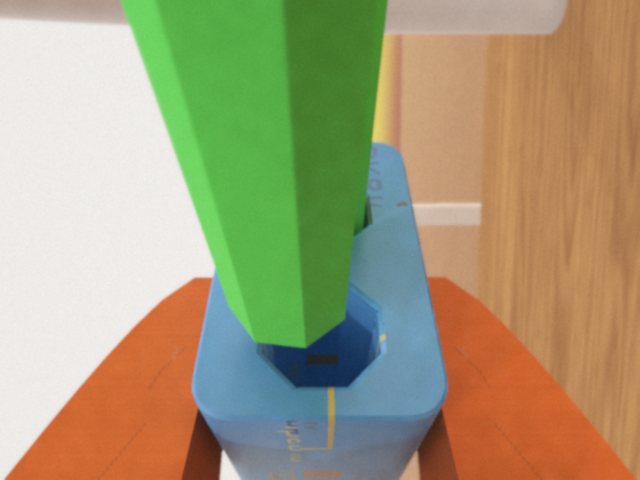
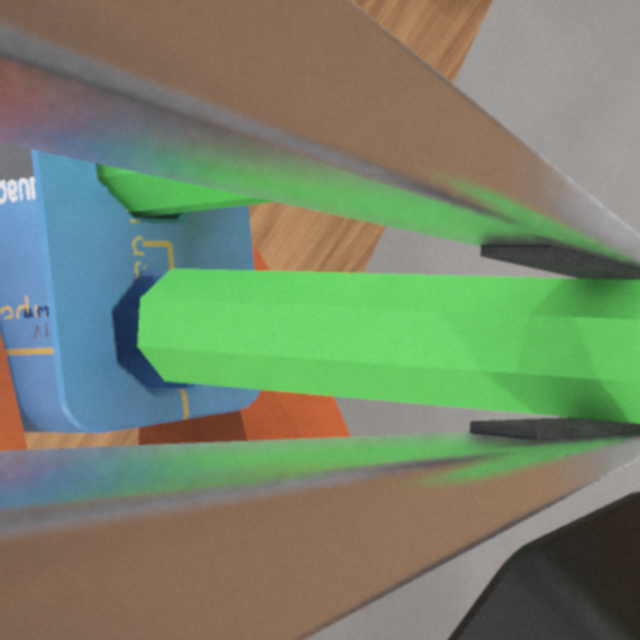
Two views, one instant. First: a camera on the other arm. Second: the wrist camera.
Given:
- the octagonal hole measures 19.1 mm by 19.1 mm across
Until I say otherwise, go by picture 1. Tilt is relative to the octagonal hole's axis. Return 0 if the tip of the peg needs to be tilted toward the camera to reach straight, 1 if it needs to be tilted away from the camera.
0
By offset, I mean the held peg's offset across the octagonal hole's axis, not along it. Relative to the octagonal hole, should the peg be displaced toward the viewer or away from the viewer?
Toward the viewer
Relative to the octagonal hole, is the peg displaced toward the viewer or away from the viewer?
Away from the viewer
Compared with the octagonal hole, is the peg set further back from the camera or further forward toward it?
Further back
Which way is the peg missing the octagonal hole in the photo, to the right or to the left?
It's missing it to the left.
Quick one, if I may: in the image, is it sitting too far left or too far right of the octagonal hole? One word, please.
left
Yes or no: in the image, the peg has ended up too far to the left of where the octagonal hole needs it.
Yes
